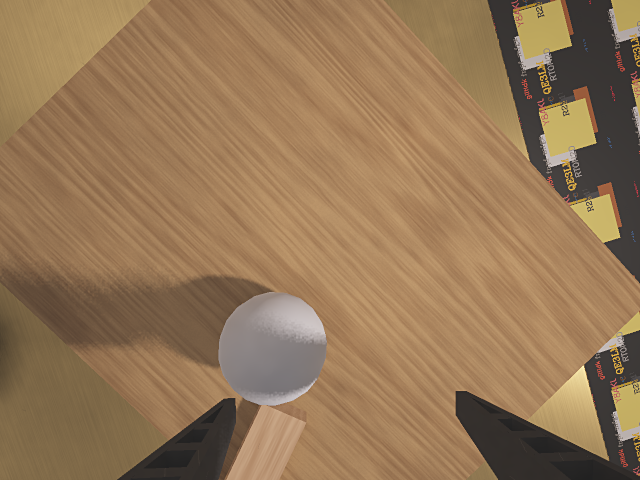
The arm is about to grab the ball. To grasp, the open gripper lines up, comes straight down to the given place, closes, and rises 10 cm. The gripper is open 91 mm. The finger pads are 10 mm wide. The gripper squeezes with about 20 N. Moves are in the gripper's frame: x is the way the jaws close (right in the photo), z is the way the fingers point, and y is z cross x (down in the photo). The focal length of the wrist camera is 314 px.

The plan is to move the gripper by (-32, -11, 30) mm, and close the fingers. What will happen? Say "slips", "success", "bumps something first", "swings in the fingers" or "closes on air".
success

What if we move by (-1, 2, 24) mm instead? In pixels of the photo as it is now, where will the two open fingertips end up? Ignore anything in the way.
(245, 385) and (431, 380)

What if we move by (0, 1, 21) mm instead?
(245, 386) and (435, 381)

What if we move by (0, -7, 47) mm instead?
(255, 349) and (417, 345)

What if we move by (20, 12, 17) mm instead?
(289, 411) and (480, 405)
